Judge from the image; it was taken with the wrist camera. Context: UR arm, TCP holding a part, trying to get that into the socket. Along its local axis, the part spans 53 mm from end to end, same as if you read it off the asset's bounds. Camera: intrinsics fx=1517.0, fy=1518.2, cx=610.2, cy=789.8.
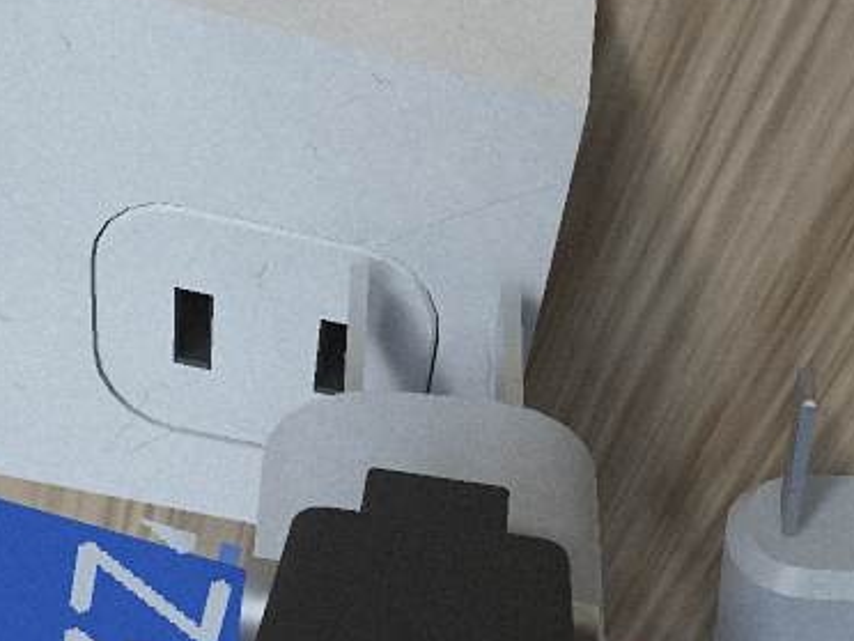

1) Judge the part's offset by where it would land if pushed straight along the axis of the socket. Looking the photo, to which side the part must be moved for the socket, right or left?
Left
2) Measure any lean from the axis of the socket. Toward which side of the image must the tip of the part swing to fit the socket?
Right
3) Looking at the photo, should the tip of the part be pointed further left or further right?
It should be pointed further right.
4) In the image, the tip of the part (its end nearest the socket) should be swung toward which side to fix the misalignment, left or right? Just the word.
right
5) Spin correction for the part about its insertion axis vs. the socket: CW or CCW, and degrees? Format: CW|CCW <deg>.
CW 3.1
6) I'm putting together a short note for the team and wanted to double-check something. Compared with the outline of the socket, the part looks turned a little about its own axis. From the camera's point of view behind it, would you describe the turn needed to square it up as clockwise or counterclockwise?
Clockwise
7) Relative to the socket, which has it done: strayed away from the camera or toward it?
toward
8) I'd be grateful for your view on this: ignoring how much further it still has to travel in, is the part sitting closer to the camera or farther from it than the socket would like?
closer
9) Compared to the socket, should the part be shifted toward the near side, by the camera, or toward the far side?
Toward the far side, 11.5 mm.
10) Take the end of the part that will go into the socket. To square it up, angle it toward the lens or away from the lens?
Away from the lens
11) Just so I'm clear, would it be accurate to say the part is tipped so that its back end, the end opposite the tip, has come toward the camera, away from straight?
No
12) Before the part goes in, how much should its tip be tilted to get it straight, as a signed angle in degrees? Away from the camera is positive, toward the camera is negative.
+7.7°
